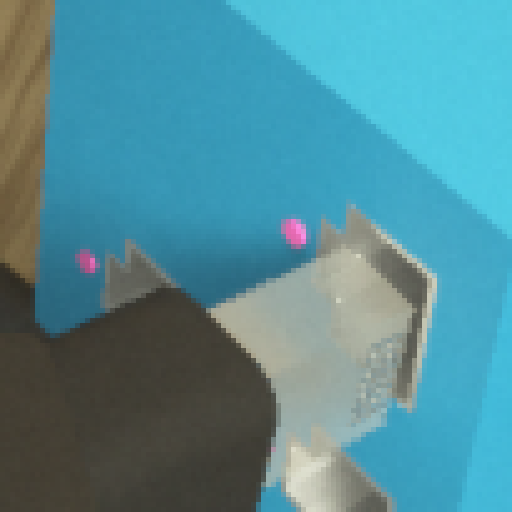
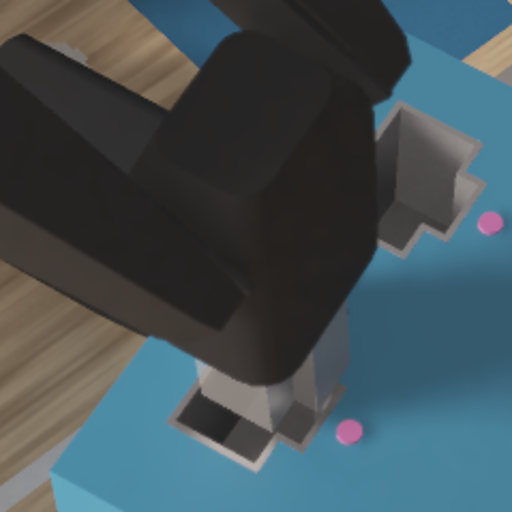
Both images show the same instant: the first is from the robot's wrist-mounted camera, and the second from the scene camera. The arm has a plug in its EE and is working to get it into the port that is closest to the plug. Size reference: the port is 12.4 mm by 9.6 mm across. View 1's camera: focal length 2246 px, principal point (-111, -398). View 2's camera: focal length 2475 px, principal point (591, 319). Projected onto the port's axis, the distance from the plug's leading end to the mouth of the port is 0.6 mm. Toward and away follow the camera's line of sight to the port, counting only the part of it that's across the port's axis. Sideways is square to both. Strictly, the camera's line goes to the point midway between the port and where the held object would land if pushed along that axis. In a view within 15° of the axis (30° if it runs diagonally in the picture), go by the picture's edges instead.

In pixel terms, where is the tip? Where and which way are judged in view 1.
(367, 334)
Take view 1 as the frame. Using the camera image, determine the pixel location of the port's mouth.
(380, 308)
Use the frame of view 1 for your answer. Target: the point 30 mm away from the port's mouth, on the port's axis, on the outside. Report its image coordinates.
(40, 504)
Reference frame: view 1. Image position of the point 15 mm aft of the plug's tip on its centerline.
(207, 414)
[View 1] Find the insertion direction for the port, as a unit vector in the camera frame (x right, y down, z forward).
[0.83, -0.27, 0.48]
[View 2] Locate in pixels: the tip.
(275, 357)
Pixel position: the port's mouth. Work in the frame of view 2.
(256, 383)
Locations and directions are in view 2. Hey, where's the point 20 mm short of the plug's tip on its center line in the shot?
(262, 247)
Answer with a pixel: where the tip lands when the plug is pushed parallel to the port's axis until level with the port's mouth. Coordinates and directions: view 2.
(275, 361)
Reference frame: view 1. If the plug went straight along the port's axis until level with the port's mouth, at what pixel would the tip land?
(374, 330)
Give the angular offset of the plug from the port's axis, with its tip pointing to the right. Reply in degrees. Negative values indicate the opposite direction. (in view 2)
3
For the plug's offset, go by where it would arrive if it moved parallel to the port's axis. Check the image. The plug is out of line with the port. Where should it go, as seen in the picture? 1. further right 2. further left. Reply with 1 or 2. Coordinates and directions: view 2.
2
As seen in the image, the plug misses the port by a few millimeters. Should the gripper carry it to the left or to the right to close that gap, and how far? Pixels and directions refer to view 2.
To the left, 1.6 mm
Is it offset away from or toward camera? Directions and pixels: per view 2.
Away
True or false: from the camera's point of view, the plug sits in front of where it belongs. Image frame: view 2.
False
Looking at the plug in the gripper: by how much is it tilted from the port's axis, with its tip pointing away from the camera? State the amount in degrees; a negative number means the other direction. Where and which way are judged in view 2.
4
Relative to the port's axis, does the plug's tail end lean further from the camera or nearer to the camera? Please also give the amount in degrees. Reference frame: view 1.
4 degrees nearer
